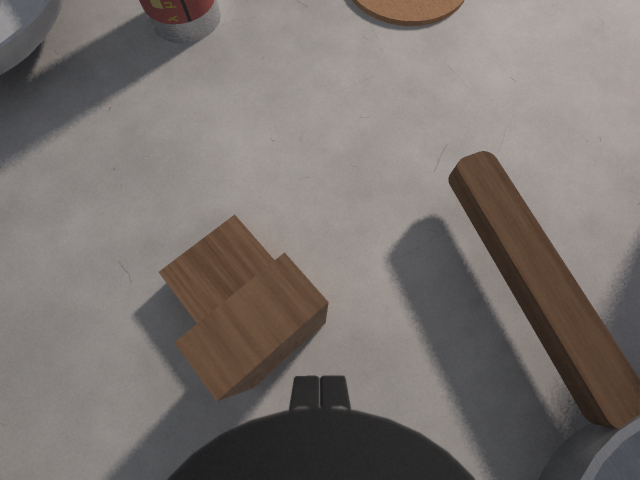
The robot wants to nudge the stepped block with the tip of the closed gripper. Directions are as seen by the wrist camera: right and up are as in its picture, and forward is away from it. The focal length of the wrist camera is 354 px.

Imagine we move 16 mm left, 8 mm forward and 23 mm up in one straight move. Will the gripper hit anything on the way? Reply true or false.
true
